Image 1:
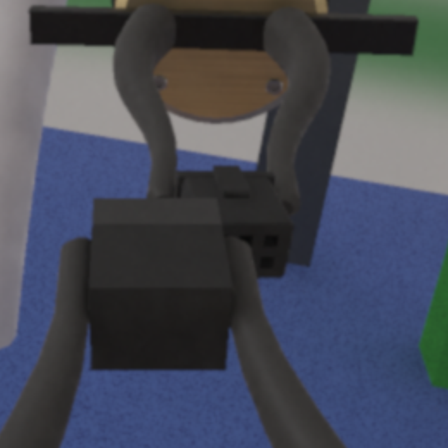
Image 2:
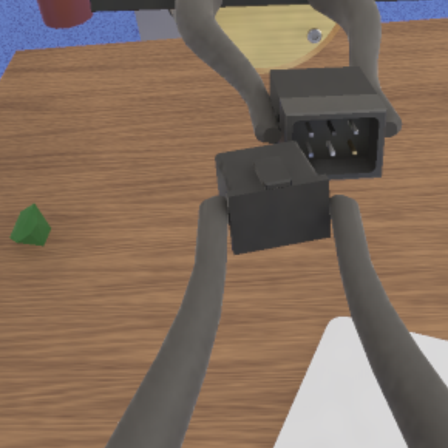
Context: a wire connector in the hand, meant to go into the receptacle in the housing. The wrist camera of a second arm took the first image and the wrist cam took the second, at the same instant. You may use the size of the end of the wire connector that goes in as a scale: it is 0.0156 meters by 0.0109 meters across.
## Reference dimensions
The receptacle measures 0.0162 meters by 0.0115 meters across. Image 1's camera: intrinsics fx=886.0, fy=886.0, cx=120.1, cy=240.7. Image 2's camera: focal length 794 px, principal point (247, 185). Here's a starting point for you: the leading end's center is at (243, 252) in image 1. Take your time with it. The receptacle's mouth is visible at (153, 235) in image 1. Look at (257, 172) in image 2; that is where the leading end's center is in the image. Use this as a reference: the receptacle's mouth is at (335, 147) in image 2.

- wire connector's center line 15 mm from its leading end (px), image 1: (223, 205)
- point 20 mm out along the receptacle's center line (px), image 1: (150, 175)
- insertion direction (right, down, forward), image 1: [0.00, 0.54, -0.84]
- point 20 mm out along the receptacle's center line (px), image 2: (358, 198)
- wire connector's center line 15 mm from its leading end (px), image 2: (277, 211)
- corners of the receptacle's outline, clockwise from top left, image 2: (292, 120), (379, 116), (375, 172), (291, 176)
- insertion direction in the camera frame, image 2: [-0.10, -0.46, 0.88]
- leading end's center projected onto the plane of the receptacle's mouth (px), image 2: (257, 169)
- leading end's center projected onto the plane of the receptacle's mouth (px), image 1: (244, 256)

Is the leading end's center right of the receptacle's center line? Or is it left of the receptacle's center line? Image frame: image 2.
left

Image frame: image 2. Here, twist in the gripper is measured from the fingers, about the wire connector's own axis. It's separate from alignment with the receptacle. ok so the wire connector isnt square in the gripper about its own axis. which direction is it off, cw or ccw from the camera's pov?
ccw

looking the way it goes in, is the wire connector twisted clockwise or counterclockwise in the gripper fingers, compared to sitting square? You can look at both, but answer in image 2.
counterclockwise

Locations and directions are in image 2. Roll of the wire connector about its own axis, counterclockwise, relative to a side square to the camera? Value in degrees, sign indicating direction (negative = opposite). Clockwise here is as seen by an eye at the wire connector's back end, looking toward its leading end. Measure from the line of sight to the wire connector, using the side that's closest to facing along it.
-20

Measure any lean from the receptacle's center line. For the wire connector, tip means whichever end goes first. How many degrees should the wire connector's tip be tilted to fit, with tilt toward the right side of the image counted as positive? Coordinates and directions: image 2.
7°

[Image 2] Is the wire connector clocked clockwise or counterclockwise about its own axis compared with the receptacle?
counterclockwise

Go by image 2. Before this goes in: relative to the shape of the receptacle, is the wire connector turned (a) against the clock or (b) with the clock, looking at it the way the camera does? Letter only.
a
